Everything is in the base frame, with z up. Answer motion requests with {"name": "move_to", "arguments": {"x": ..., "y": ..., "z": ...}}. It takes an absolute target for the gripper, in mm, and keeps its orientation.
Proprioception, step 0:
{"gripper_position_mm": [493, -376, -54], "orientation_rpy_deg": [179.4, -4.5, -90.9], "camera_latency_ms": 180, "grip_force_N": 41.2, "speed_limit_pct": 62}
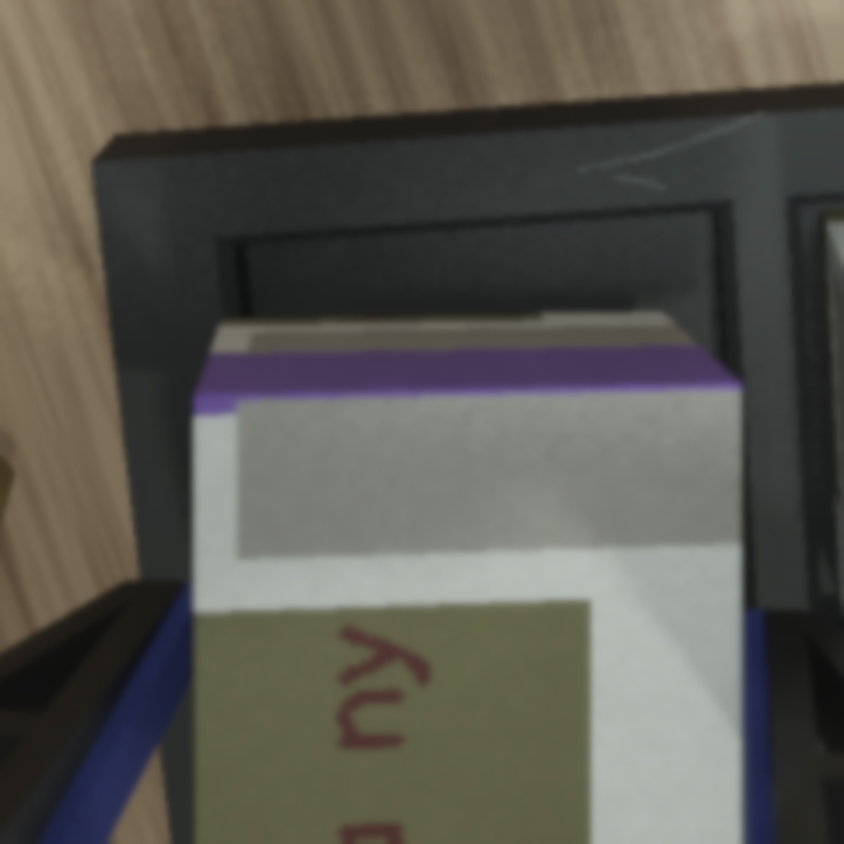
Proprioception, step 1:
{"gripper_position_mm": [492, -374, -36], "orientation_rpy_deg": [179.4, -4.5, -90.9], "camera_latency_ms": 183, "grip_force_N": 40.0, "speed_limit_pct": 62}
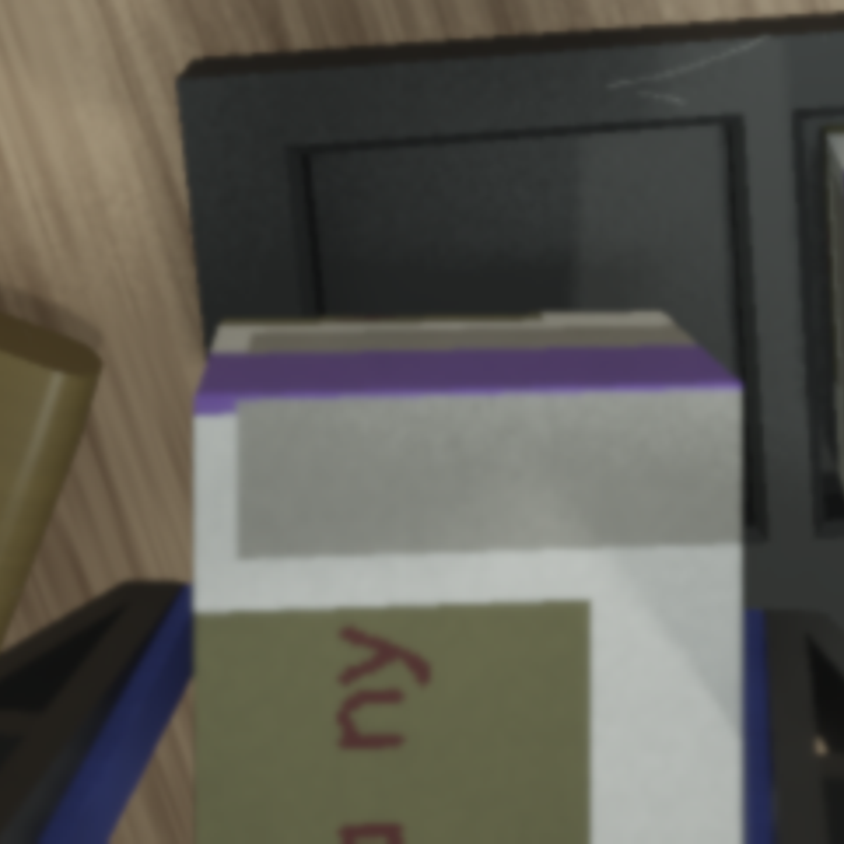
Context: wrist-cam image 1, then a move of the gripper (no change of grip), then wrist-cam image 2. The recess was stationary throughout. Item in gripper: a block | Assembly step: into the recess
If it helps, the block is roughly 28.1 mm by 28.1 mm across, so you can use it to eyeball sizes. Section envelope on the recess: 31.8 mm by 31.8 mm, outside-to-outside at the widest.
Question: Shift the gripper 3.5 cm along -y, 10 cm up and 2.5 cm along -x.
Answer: {"name": "move_to", "arguments": {"x": 467, "y": -409, "z": 64}}
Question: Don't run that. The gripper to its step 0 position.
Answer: {"name": "move_to", "arguments": {"x": 493, "y": -376, "z": -54}}
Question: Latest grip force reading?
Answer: 40.0 N
